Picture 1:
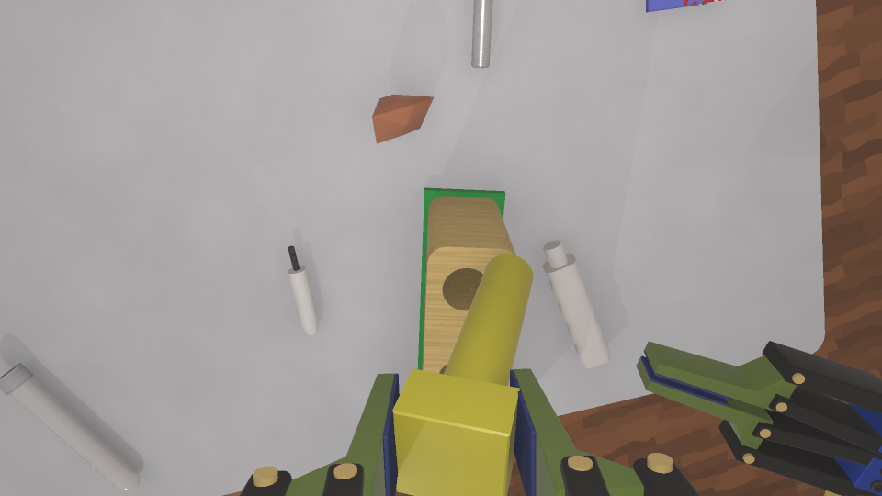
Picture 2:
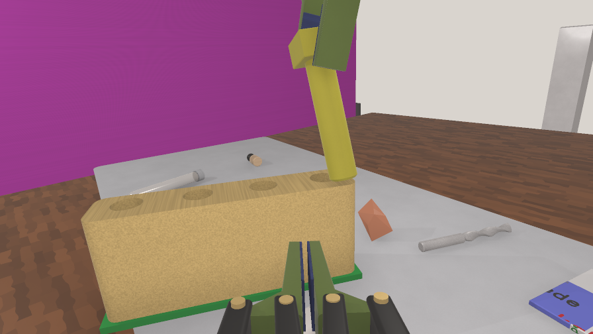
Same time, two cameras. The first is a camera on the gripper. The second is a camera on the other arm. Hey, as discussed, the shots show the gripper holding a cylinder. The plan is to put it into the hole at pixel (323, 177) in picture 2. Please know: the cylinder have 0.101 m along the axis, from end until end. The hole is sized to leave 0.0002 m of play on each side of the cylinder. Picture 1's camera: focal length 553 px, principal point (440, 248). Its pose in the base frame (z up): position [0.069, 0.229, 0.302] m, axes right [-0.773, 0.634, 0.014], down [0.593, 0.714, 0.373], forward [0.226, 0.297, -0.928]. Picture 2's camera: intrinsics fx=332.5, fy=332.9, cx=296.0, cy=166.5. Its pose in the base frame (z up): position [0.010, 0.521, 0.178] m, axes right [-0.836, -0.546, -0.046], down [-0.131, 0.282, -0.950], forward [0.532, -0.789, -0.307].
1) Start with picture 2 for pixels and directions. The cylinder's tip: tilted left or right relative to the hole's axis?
Right

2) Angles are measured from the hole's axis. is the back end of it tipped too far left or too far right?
left

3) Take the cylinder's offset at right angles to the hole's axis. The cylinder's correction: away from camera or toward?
Away from the camera.

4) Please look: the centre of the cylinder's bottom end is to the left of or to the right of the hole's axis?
Right

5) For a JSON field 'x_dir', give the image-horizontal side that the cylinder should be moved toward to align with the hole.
left

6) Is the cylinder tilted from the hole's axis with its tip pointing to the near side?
Yes

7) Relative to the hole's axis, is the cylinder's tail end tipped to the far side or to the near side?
Far side
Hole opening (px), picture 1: (466, 289)
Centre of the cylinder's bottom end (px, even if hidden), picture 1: (509, 273)
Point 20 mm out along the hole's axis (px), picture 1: (469, 312)
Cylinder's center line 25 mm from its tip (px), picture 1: (499, 306)
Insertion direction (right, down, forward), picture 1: [-0.01, -0.37, 0.93]
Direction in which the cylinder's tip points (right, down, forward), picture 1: [0.26, -0.45, 0.86]
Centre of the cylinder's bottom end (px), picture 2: (343, 178)
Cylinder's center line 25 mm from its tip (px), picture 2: (336, 143)
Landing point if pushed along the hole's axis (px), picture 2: (343, 183)
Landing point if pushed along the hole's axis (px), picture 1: (508, 270)

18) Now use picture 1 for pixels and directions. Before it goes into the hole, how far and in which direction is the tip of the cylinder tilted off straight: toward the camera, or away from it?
2° toward the camera

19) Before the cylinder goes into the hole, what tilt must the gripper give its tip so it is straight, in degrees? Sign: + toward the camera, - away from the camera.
-2°
